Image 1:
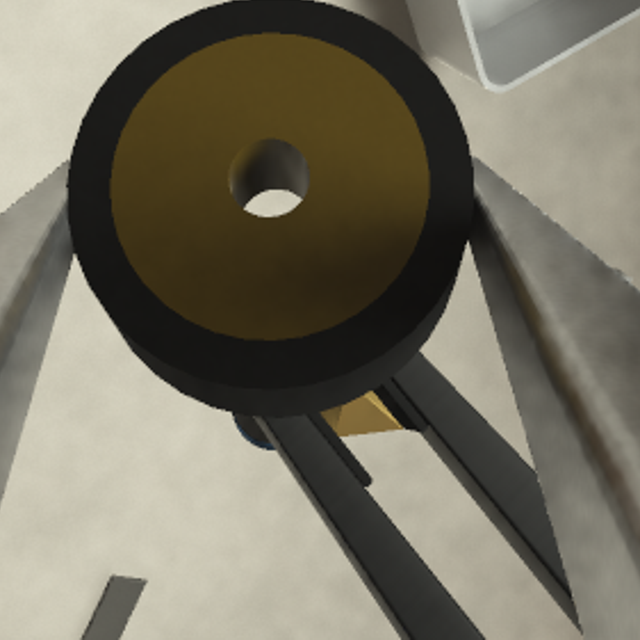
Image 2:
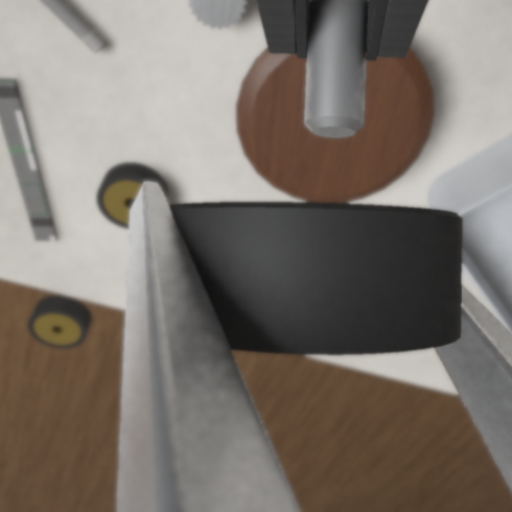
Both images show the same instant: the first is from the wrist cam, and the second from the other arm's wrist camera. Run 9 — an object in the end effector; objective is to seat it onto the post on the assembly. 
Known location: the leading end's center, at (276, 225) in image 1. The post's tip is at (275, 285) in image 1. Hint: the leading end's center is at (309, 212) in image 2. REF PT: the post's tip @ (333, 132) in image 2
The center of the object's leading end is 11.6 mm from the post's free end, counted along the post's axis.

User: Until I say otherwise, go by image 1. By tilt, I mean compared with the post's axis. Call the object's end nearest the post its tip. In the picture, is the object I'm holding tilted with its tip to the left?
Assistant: No

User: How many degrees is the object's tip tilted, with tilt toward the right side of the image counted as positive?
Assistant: 3°

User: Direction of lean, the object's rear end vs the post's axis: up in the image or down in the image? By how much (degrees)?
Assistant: Up, 2°

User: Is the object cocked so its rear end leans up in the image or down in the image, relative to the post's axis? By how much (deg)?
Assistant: Up, 2°

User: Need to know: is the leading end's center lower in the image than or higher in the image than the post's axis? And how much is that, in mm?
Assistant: Higher, 4.6 mm

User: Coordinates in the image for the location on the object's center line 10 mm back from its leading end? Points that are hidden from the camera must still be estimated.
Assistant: (272, 197)

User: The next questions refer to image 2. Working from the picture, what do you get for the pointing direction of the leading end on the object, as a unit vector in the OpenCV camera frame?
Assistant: [0.02, -1.00, 0.02]

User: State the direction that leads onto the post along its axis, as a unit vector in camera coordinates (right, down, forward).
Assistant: [0.04, -1.00, 0.08]

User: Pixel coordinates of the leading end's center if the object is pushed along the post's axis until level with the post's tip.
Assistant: (312, 137)

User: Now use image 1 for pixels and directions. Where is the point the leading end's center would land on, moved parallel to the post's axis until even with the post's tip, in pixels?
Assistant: (276, 250)

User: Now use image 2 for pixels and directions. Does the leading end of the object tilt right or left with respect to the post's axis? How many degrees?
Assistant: Left, 1°
